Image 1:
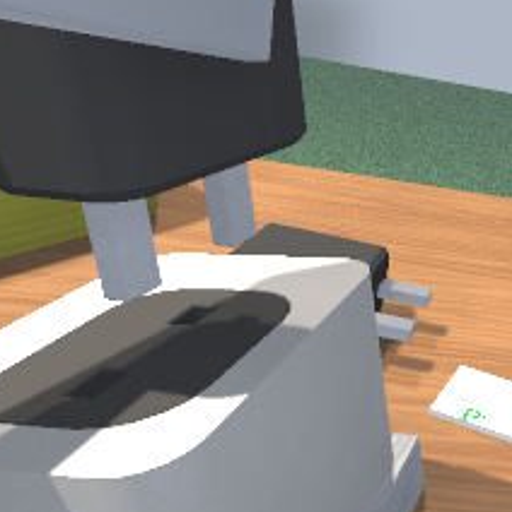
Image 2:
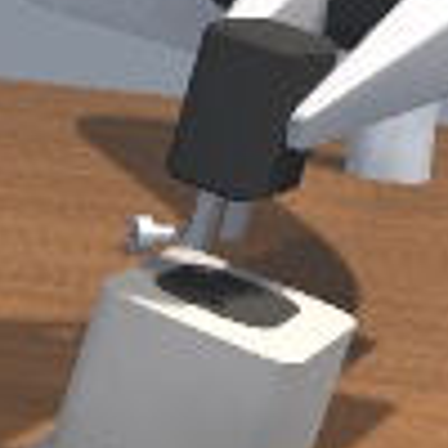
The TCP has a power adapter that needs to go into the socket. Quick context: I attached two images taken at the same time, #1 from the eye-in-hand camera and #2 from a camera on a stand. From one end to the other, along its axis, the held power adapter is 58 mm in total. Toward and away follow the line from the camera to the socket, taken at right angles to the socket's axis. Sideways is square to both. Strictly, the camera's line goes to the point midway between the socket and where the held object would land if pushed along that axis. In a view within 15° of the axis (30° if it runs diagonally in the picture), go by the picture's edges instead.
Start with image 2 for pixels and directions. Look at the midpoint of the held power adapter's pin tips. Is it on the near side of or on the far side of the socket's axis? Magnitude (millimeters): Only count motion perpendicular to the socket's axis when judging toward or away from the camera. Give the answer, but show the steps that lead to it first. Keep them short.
Image 2: leading end at (213, 243), socket at (228, 294)
Image 1: leading end at (190, 265), socket at (150, 344)
Let g be the gap along the axis, d the offset away from image 2's camera, and s the offset to the right in image 2
s ≈ -7.8 mm
In image 2 it looks 11.3 mm out along the axis: 0.96 g + 0.26 d = 11.3
In image 1 it looks 10.6 mm out along the axis: 0.91 g - 0.36 d + 0.2 s = 10.6
Solving: g = 12.4 mm, d = -2.4 mm
=> 2.4 mm to the near side
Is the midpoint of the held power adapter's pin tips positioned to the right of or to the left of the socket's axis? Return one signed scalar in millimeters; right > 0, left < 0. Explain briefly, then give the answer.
Leading end at (213, 243), socket at (228, 294)
Gap along the axis ≈ 12.4 mm
Pushed straight in, it lands at (198, 287)
Its miss has a component of 30.0 px left
Scale that way ≈ 3.85 px/mm
Offset = 30.0 / 3.85 = 7.8 mm
=> -7.8
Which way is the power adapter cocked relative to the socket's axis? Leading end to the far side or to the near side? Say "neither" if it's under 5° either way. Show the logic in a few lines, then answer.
If it were straight, the power adapter would be seen about 76° from end-on
It's seen about 76° from end-on
Its tail end leans 76 - 76 = 0°
=> neither
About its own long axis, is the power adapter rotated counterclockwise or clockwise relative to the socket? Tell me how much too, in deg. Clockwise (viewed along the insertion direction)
5° clockwise
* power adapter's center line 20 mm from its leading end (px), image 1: (167, 140)
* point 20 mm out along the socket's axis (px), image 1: (120, 227)
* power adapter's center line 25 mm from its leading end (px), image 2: (240, 152)
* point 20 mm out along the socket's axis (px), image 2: (251, 223)
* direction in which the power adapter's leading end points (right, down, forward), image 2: [-0.27, 0.95, 0.14]
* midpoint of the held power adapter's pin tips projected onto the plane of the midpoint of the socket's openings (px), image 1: (205, 334)
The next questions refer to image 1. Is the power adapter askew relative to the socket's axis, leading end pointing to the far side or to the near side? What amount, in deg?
1° to the far side
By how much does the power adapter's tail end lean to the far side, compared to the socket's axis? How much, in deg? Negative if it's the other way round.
-1
